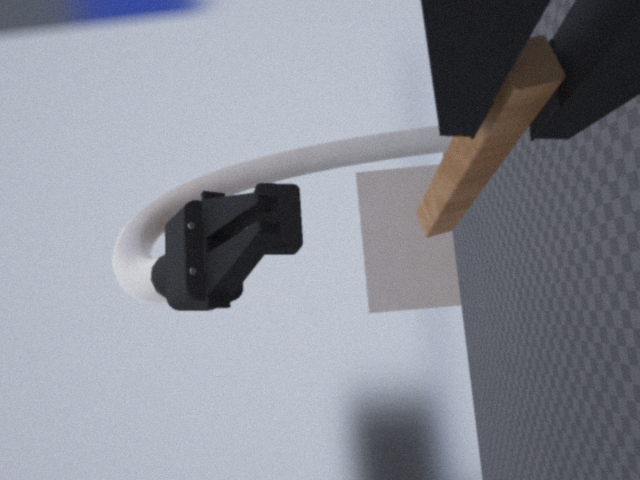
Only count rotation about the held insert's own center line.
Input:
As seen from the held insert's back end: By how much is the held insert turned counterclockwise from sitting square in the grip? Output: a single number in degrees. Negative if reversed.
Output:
18
